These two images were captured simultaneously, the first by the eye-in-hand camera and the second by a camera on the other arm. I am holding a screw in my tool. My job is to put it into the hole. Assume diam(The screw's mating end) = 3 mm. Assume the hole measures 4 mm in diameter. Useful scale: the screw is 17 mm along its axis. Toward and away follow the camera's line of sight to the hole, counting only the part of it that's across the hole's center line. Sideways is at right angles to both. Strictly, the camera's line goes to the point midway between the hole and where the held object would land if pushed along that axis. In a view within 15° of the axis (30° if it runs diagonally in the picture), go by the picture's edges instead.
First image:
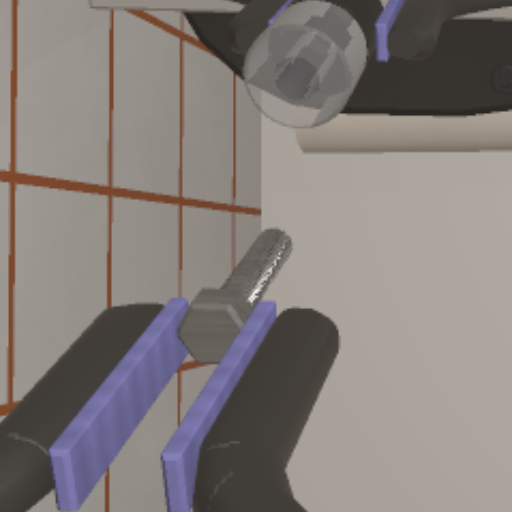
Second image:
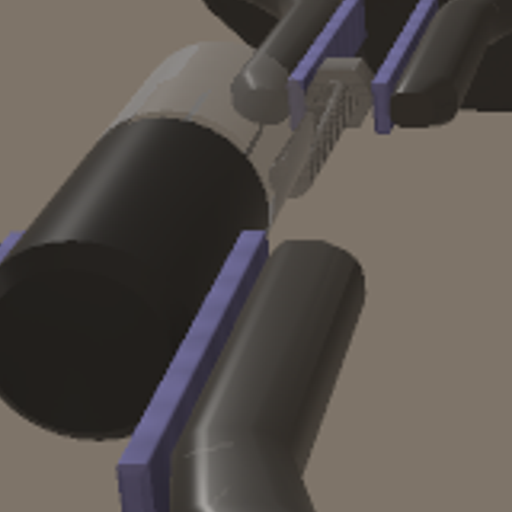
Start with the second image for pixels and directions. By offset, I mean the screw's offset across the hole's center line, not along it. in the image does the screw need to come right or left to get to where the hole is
left

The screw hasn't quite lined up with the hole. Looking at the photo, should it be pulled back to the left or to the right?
It should be pulled back to the left.

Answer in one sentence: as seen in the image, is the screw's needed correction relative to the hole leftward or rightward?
Its needed correction is leftward.

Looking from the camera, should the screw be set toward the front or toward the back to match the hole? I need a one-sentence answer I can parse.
It should be set toward the front.

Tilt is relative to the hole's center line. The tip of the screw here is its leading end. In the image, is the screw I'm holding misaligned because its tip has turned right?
No

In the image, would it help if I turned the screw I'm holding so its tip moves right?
Yes

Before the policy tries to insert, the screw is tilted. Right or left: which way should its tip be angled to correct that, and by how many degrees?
Right, 2 degrees

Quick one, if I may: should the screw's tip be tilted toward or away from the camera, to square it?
Toward

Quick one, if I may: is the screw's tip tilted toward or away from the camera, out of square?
Away

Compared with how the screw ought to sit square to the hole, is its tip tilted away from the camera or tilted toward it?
Away from the camera
